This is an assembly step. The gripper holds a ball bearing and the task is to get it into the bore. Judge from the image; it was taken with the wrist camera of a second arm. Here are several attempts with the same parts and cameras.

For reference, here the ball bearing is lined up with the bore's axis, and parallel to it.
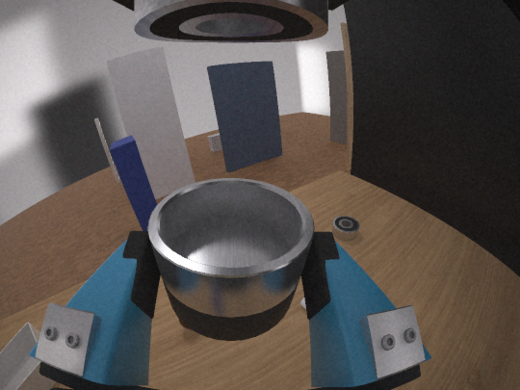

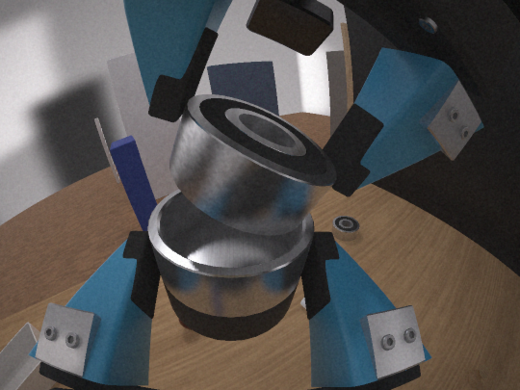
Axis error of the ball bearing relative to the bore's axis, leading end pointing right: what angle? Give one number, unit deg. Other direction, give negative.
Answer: -22
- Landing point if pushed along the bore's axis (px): x=241, y=205
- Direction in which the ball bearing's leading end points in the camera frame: [-0.37, 0.63, 0.68]

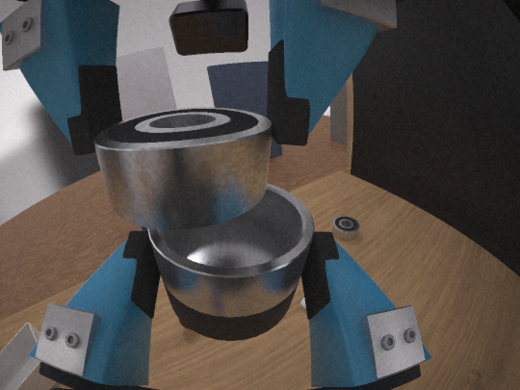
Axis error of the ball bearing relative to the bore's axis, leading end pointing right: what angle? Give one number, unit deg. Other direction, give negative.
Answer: -1
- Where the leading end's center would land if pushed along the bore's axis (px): x=190, y=214
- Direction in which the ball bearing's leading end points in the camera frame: [-0.01, 0.78, 0.63]

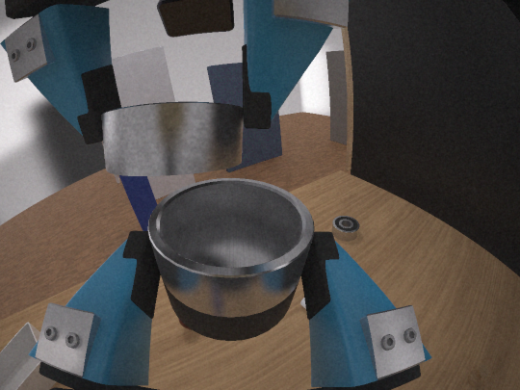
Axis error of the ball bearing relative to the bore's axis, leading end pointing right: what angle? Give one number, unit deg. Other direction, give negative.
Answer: -3
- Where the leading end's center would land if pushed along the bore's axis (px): x=178, y=196
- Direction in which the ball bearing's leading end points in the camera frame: [-0.03, 0.89, 0.45]
